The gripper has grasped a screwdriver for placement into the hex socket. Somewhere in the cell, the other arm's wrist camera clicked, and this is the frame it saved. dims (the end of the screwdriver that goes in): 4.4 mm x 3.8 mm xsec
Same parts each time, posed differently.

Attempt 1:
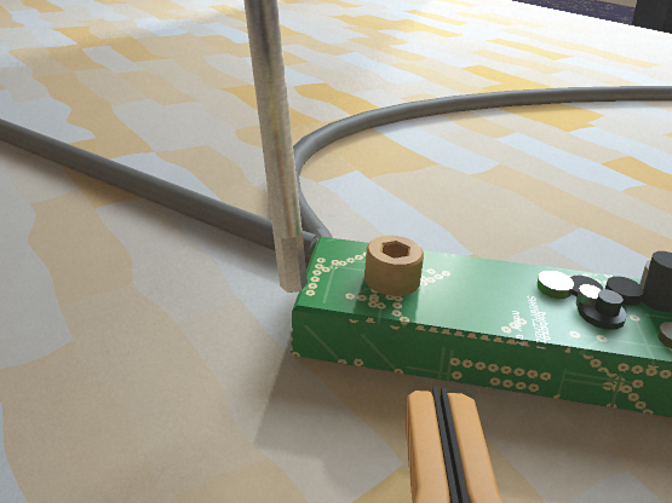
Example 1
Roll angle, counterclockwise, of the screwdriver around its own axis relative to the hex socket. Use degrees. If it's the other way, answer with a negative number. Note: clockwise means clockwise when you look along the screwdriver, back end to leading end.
-13
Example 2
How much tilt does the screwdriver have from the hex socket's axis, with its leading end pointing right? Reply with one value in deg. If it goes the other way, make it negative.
7
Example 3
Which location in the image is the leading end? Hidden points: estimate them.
[294, 286]

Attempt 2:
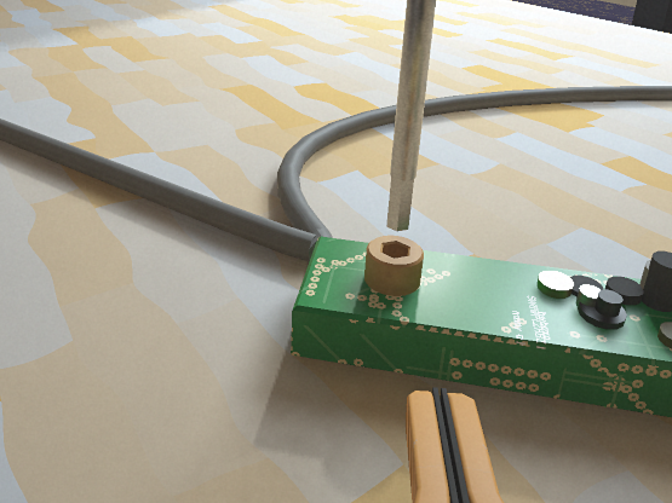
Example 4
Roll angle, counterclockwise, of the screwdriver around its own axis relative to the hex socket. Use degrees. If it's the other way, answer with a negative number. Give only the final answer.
0
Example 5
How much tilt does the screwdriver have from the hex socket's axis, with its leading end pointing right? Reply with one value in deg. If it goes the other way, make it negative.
0
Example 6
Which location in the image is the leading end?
[397, 226]

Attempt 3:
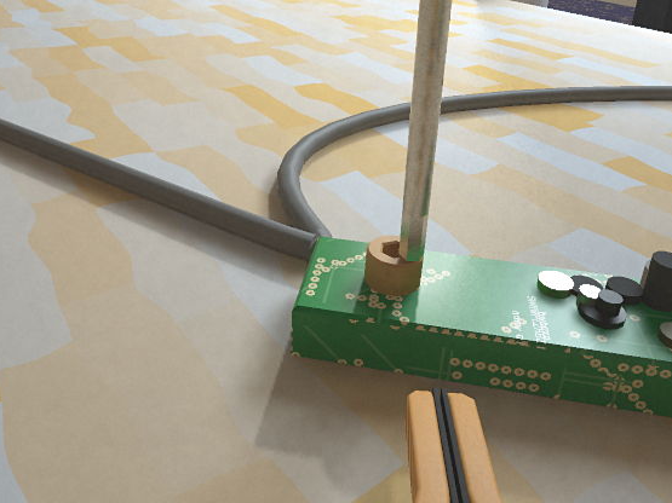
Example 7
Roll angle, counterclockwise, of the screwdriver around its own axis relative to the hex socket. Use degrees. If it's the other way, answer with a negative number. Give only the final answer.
-20
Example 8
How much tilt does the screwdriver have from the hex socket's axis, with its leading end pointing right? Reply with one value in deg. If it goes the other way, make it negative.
1
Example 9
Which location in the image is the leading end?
[411, 254]

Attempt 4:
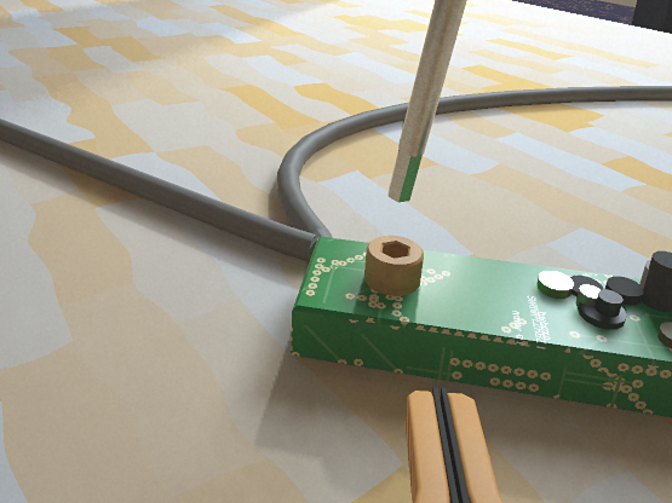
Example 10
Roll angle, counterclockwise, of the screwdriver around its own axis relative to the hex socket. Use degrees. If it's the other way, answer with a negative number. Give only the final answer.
2
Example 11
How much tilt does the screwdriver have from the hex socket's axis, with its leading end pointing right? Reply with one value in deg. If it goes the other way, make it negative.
-7
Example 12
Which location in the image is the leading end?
[398, 196]

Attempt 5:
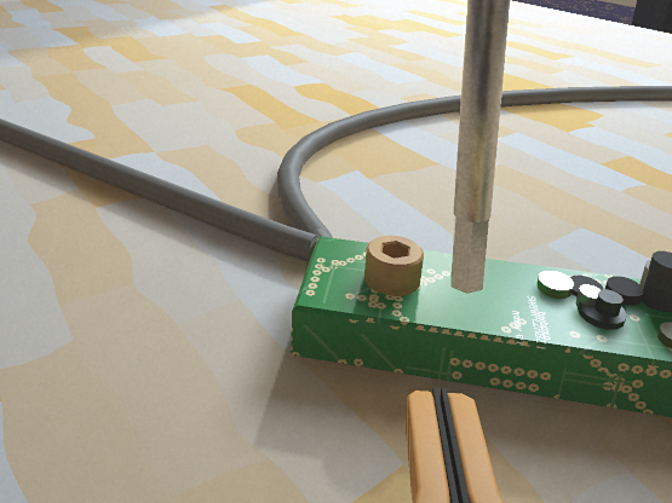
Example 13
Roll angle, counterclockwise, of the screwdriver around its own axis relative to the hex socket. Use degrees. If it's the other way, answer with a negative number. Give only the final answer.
0
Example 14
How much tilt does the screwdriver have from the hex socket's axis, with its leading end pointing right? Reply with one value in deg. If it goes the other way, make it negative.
4
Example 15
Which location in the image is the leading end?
[466, 284]

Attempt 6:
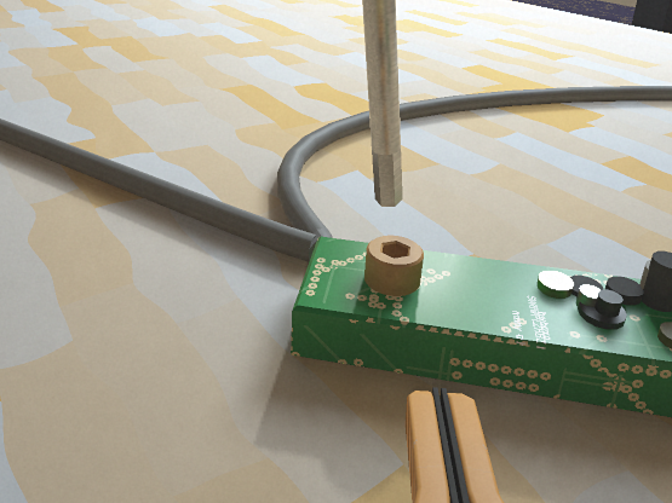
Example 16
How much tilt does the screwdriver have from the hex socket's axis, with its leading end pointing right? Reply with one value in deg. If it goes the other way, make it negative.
7
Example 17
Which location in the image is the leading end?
[388, 200]

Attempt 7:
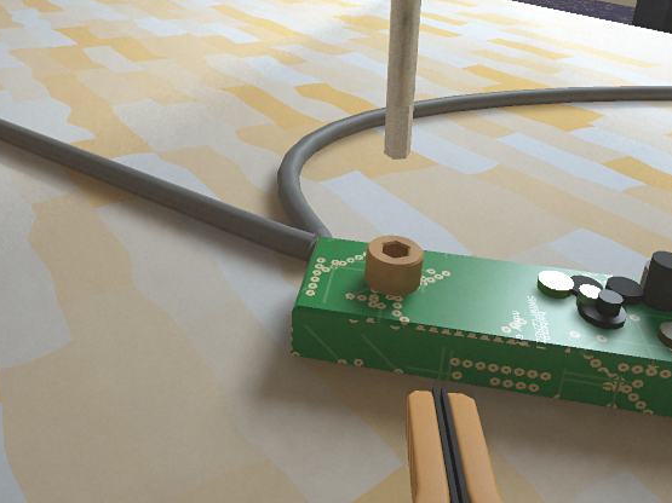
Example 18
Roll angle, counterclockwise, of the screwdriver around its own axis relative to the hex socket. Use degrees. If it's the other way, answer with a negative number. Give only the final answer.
-15
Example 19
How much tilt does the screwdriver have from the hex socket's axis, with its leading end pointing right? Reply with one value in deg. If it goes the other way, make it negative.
2
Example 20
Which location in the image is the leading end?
[397, 154]

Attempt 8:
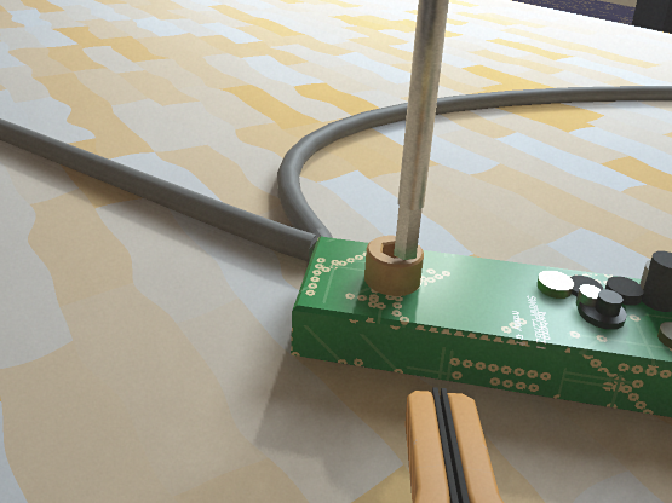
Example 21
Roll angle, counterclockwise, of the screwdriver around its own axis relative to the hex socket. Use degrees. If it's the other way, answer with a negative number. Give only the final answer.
0
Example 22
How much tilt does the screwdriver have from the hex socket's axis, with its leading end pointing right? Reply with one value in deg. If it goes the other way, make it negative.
0
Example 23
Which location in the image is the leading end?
[405, 254]
